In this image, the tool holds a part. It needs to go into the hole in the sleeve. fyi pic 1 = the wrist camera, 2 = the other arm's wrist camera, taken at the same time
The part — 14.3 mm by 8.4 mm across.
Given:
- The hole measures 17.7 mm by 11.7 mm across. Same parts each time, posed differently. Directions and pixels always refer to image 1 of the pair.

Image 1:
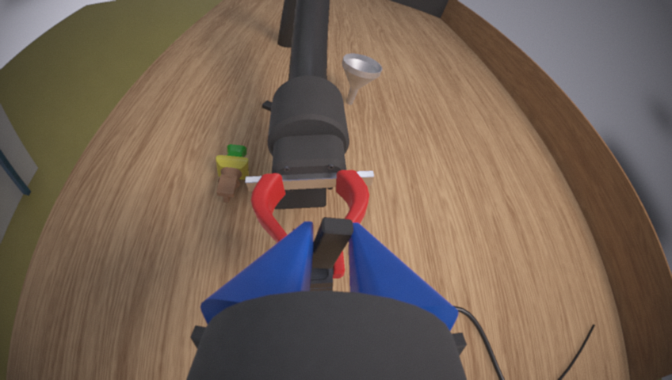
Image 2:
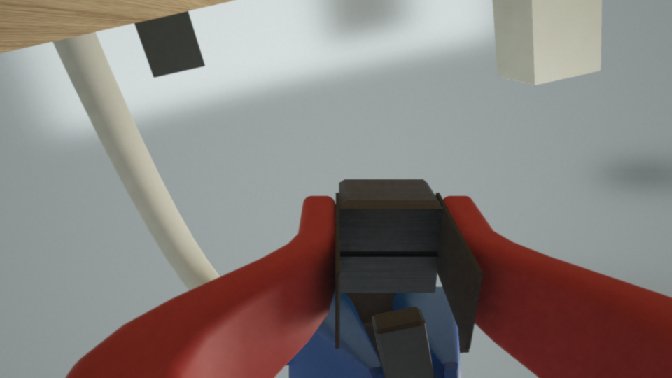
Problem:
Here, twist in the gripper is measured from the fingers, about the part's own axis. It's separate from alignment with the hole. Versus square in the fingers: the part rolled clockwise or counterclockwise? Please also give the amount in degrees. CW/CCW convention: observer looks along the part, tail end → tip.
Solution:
4 deg counterclockwise

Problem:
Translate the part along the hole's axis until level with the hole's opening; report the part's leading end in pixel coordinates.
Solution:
(320, 270)

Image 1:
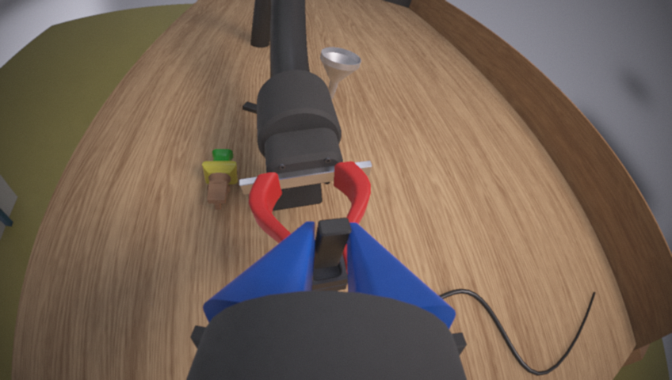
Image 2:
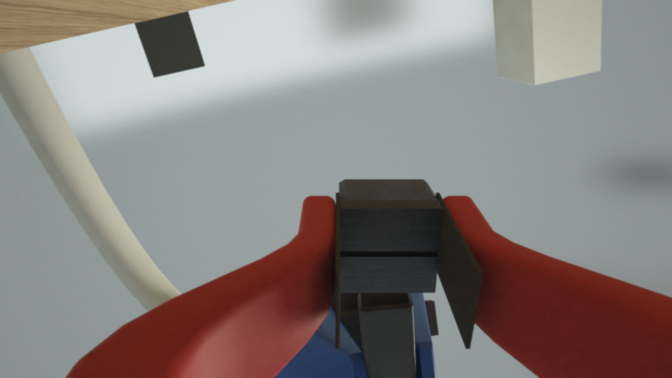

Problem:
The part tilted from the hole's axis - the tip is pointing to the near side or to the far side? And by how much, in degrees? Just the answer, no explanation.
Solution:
0 deg

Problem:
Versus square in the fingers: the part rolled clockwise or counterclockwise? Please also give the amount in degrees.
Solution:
13 deg counterclockwise

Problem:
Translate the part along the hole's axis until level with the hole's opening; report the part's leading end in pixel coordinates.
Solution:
(325, 265)

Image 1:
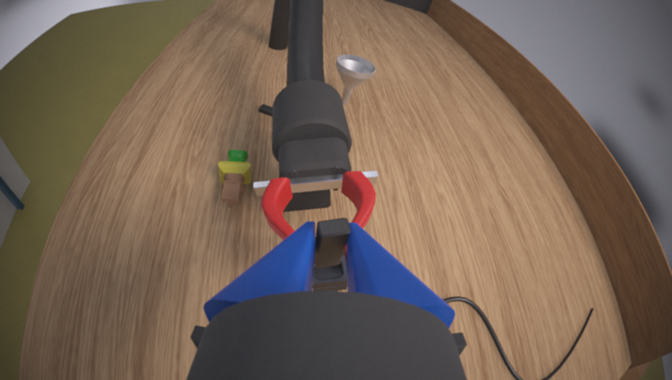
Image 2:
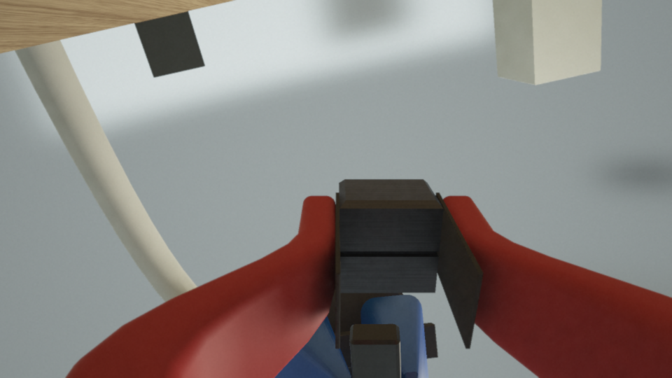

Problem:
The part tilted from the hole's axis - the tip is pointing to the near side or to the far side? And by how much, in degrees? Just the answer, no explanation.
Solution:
2 deg to the far side

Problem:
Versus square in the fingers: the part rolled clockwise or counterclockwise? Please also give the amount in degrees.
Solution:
14 deg counterclockwise

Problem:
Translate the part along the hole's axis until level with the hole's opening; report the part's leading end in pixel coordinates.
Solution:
(326, 272)
